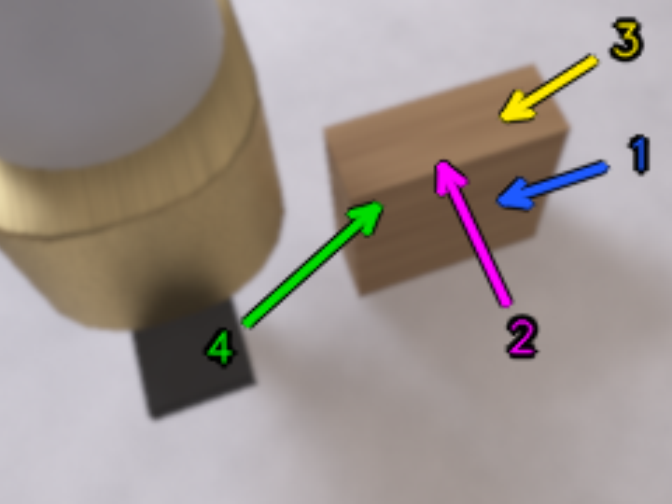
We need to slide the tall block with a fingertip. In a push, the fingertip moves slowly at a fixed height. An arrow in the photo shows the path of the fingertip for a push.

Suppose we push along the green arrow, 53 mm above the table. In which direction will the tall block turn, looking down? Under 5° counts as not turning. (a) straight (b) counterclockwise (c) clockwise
a
